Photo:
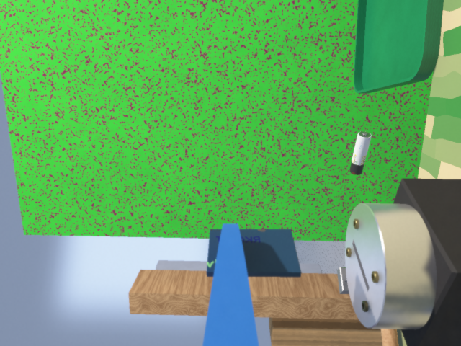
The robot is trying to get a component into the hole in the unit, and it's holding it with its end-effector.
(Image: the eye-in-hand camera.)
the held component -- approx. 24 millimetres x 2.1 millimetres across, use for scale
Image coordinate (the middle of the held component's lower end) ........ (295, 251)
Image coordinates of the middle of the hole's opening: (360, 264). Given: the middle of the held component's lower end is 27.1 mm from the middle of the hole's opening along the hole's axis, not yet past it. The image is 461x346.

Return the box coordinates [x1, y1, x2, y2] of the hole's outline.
[352, 239, 369, 292]

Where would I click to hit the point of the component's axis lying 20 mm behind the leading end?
(241, 251)

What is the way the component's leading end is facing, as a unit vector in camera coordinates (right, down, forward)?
[1.00, 0.00, 0.00]

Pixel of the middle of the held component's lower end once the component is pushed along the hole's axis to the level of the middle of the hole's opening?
(370, 252)

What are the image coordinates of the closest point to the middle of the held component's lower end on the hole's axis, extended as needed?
(291, 262)

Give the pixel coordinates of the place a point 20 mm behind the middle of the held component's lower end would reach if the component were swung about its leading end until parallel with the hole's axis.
(241, 250)

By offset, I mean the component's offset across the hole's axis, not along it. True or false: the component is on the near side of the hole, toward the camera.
True

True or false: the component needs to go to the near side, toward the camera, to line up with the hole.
False

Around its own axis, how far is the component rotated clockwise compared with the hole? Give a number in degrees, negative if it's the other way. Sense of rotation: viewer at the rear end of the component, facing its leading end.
-8

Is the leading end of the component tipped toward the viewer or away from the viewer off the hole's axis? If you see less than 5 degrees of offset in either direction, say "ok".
ok

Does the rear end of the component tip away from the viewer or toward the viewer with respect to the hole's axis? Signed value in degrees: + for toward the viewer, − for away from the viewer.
1
